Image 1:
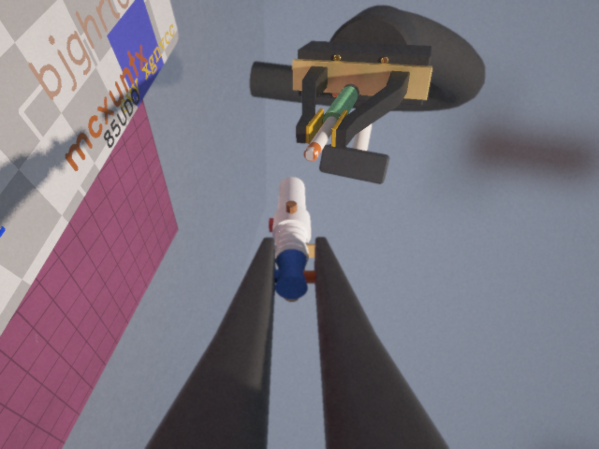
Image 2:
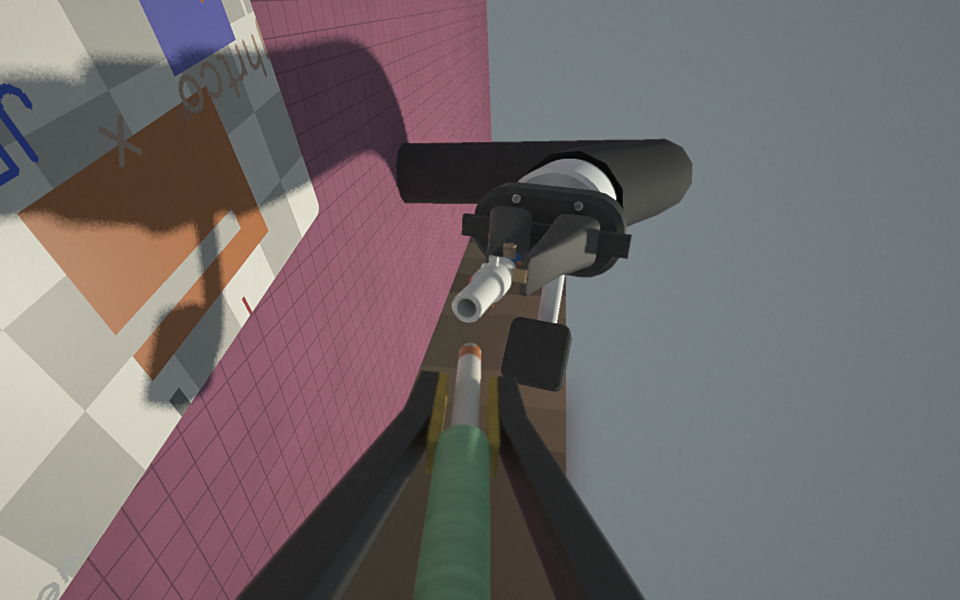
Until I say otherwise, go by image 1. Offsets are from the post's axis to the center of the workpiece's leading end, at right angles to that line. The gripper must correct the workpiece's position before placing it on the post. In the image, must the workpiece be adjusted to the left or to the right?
To the right
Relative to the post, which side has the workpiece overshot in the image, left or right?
Left
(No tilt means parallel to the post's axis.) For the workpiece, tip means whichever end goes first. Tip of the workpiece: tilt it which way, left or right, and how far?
18° to the right
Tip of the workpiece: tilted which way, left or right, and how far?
18° to the left
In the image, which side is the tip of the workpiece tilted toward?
Left
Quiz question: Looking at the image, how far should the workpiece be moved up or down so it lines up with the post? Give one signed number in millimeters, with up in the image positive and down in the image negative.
+6 mm
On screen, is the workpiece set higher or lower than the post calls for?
lower
